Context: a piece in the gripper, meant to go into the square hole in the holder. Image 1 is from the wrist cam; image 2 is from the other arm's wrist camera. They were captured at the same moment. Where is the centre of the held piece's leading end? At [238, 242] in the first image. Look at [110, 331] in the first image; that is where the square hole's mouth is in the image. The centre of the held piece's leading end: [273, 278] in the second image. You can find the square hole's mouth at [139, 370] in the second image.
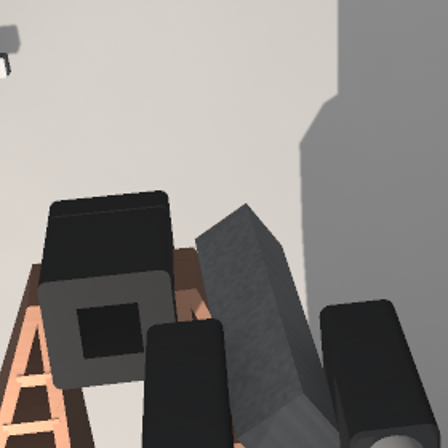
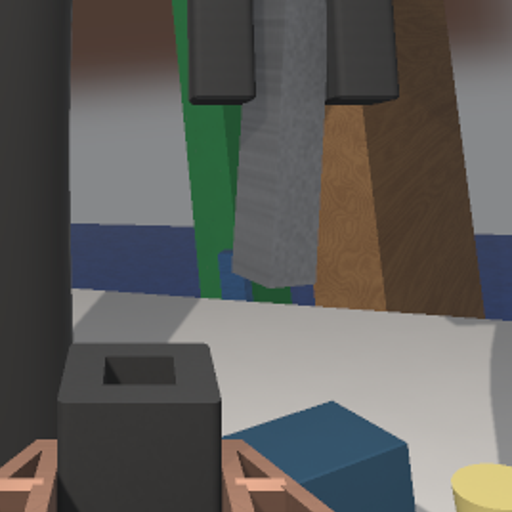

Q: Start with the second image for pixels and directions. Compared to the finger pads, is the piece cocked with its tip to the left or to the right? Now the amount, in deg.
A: Left, 5°

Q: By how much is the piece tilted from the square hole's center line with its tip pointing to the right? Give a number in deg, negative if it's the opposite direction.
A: -4

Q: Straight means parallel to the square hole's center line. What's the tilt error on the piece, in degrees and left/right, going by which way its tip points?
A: 4° left

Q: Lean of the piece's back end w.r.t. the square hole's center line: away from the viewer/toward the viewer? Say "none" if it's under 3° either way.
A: none

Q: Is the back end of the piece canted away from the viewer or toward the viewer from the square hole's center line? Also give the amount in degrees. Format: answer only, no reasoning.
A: Away, 1°

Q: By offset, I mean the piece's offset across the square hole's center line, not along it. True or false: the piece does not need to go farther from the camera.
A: True

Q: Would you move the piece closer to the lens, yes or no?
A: Yes

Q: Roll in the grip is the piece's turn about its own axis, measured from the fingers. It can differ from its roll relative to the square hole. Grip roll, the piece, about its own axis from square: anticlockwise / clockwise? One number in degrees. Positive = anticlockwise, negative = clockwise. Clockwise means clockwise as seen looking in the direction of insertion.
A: 31

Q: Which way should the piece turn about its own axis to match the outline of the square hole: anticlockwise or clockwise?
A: Clockwise
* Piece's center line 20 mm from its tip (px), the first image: [258, 315]
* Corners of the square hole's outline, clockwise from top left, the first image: [76, 309], [137, 302], [144, 352], [84, 359]
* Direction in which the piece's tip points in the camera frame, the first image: [-0.19, -0.38, 0.90]
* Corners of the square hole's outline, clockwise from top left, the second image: [105, 356], [173, 356], [176, 385], [102, 385]
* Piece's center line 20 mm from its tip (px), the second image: [280, 150]
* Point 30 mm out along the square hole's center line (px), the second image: [139, 146]
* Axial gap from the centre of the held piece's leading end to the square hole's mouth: 7 mm
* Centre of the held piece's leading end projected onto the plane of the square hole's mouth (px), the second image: [273, 324]
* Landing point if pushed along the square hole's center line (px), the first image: [235, 218]
